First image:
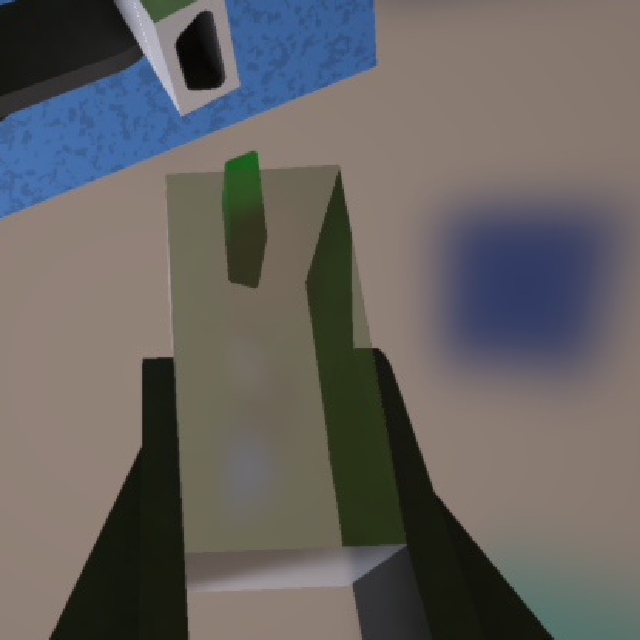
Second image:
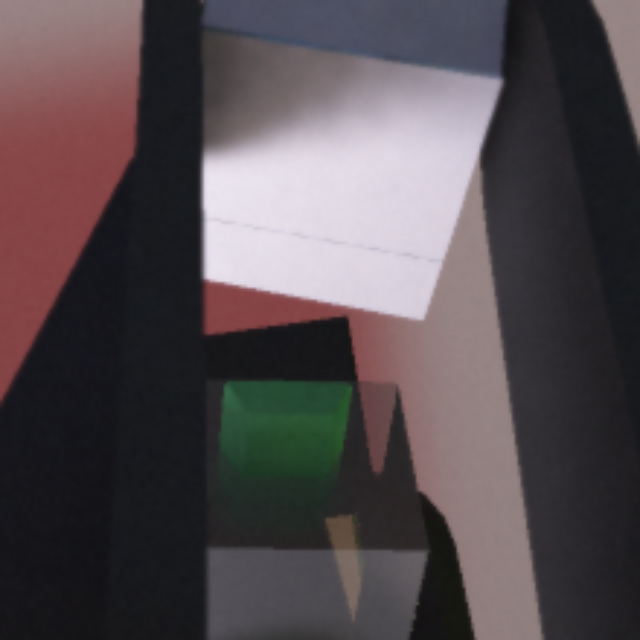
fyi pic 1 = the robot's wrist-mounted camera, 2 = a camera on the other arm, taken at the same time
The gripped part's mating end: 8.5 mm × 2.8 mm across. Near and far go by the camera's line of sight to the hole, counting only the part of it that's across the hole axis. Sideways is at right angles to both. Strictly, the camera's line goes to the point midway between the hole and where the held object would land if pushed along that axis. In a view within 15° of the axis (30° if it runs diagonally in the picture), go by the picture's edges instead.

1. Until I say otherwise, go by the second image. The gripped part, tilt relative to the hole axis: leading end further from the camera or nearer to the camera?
further
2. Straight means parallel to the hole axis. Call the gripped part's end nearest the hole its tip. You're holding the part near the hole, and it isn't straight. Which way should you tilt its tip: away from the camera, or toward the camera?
toward
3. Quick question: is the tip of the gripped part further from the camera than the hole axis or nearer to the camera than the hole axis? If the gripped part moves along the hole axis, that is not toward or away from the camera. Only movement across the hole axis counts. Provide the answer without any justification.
nearer
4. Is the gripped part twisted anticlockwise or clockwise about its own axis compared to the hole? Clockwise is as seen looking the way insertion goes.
clockwise
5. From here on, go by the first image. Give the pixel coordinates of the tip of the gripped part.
(237, 181)
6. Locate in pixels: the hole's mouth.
(200, 57)
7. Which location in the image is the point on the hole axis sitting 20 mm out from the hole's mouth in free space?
(288, 195)
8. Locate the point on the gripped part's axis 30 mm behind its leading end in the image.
(270, 495)
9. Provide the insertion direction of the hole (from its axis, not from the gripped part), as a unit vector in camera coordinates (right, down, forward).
[-0.37, -0.82, 0.44]
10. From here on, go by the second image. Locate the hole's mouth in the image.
(317, 241)
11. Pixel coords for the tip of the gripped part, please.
(290, 397)
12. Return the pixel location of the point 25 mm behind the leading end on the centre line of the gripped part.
(262, 624)
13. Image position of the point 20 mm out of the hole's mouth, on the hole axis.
(295, 374)
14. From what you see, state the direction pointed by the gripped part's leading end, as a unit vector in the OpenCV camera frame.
[0.04, -0.84, -0.54]
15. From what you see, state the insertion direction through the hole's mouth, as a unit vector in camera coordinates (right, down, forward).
[0.00, -0.60, -0.80]
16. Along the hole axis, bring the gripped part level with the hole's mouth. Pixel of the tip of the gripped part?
(306, 292)
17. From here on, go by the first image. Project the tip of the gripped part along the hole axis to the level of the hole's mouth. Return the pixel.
(172, 72)
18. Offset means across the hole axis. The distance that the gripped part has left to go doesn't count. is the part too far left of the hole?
yes
